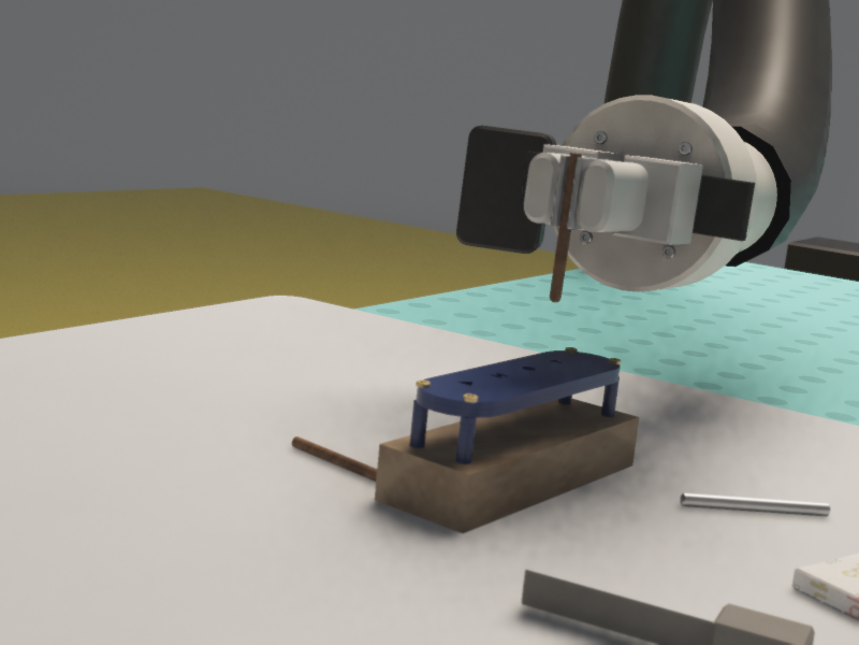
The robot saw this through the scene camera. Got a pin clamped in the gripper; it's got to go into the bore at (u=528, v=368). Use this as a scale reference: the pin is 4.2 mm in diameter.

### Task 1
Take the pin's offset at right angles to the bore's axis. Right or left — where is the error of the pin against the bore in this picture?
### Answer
Right

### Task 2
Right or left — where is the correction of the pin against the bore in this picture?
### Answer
Left

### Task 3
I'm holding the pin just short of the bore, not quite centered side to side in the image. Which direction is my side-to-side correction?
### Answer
Leftward.
